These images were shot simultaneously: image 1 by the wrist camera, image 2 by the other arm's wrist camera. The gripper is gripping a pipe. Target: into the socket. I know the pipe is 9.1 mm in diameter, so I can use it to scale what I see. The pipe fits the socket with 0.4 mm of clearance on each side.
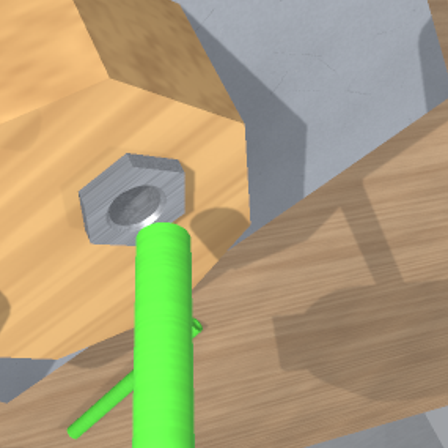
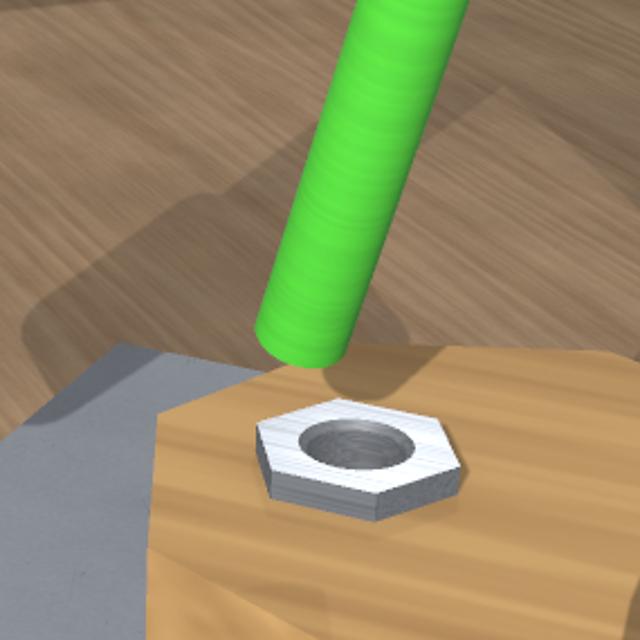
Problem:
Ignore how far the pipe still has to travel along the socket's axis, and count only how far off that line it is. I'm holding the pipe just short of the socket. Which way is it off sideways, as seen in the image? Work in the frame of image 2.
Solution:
Left.
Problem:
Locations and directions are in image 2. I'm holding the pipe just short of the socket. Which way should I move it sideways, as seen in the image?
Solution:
Right.
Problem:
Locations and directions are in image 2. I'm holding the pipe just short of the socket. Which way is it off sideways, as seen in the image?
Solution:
Left.
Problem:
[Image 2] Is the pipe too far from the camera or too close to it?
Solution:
Too close to the camera, by 4.9 mm.
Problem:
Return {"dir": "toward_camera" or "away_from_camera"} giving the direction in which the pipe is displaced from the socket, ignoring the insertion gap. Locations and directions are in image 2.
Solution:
{"dir": "toward_camera"}
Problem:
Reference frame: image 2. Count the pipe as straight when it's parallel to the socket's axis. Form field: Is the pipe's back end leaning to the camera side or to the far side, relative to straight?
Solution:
The back end leans 17° to the camera side.
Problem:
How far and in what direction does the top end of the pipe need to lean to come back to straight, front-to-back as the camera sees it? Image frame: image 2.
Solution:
17° away from the camera
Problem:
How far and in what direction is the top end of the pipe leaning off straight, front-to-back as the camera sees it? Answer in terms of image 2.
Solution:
17° toward the camera
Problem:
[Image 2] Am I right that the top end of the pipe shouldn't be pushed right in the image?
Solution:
Yes
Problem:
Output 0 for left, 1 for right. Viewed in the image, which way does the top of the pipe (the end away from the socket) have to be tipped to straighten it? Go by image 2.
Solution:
0
